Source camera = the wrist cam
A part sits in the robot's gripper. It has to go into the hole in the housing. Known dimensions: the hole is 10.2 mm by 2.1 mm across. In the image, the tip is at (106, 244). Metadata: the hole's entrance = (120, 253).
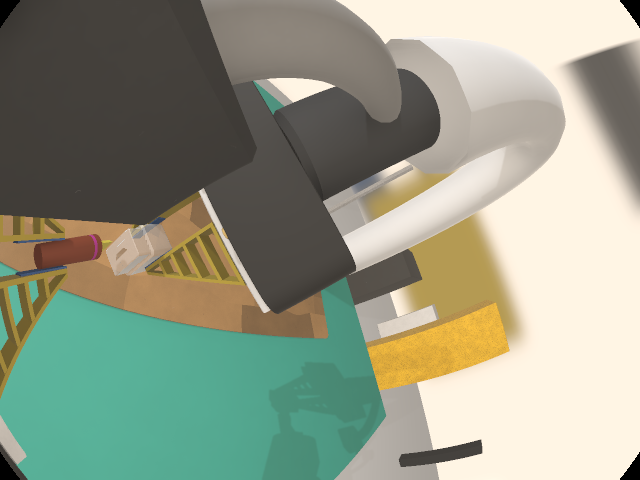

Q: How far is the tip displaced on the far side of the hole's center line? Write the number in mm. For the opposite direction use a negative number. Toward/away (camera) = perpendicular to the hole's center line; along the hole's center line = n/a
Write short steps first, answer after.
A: Tip at (106, 244), hole at (120, 253)
Gap along the axis ≈ 6.6 mm
Pushed straight in, it lands at (117, 243)
Its miss has a component of 2.2 px away from the camera
Scale that way ≈ 1.35 px/mm
Offset = 2.2 / 1.35 = 1.6 mm
Answer: 1.6
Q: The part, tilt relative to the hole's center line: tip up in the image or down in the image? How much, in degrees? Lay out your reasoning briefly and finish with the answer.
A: Tip at (106, 244)
30 mm back along its center line: (48, 254)
If it were straight, that would be at (48, 252)
The difference has a component of 2.6 px down in the image
At about 3.11 px/mm, that's 2.6 / 3.11 = 0.8 mm
Its rear end leans asin(0.8 / 30) = 2° that way, so its tip points up in the image
Answer: Up, 2°
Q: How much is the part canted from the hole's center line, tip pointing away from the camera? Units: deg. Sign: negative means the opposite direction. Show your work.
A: If it were straight, the part would be seen about 52° from end-on
It's seen about 51° from end-on
Its rear end leans 52 - 51 = 1° towards the camera, so its tip points away from the camera
Answer: 1
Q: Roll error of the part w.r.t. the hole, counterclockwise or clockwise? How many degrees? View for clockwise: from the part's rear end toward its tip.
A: Clockwise, 2°
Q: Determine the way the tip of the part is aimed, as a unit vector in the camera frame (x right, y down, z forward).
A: [0.00, -0.09, 1.00]
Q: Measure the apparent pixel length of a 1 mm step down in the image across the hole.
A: 2.3
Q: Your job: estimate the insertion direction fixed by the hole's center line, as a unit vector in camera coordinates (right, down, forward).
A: [0.01, -0.06, 1.00]
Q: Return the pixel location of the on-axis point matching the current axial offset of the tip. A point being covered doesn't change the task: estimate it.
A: (110, 254)
